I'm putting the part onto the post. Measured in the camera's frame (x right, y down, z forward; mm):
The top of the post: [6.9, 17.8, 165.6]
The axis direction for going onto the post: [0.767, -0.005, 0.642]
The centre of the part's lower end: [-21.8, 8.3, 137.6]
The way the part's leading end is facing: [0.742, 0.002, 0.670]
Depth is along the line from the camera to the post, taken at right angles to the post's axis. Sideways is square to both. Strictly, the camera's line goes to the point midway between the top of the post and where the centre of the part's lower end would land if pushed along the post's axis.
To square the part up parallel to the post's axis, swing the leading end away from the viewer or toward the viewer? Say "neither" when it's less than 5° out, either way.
neither
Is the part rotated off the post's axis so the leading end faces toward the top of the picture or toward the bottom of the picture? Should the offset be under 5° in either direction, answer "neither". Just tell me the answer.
neither
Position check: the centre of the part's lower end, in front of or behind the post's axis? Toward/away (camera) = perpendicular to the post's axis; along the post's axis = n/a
in front
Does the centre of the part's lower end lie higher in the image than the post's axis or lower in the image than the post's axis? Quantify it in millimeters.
higher, 9 mm
